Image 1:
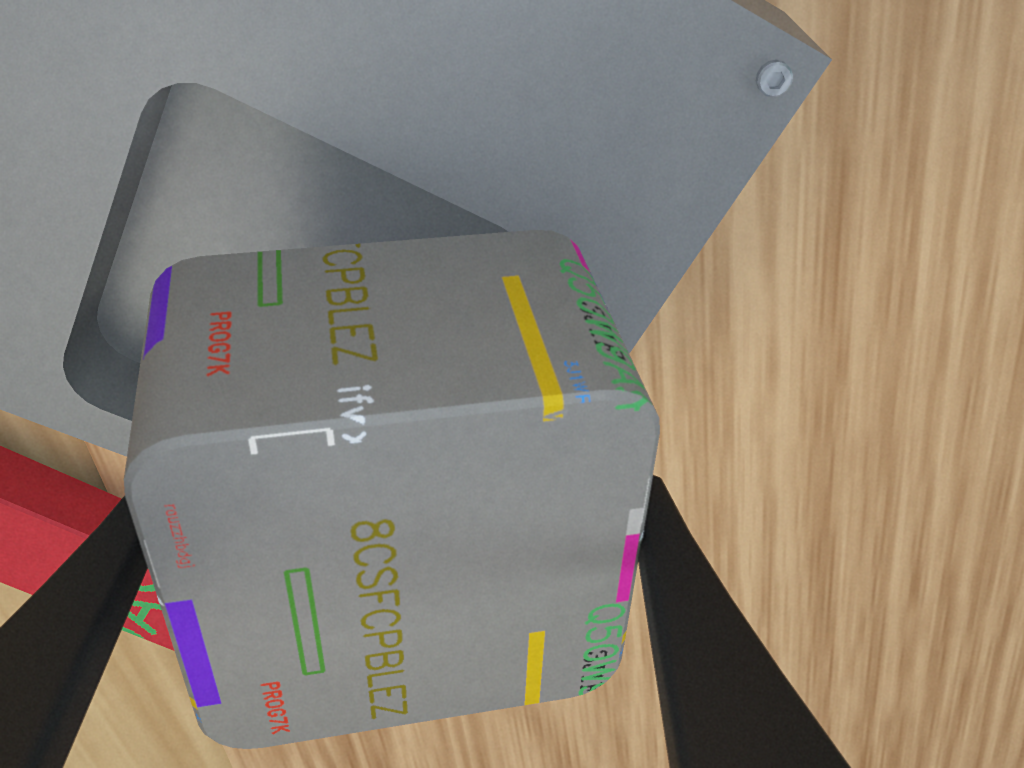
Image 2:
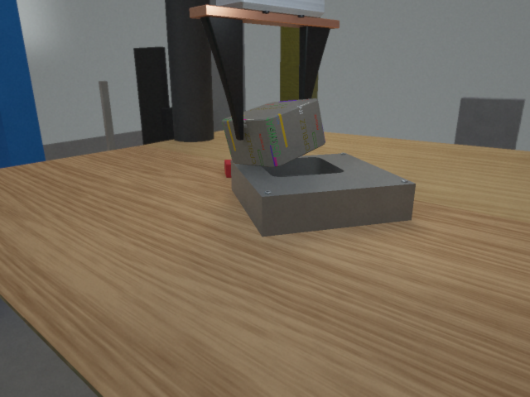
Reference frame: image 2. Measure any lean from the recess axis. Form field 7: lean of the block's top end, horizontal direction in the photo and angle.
Left, 13°

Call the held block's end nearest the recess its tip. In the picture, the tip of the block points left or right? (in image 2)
right

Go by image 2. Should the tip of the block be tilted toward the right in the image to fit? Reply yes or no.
no

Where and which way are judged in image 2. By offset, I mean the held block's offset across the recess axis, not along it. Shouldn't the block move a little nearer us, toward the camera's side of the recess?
No

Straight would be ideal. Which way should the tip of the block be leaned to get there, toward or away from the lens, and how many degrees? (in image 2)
Toward the lens, 4°

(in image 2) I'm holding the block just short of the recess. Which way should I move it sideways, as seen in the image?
Right.
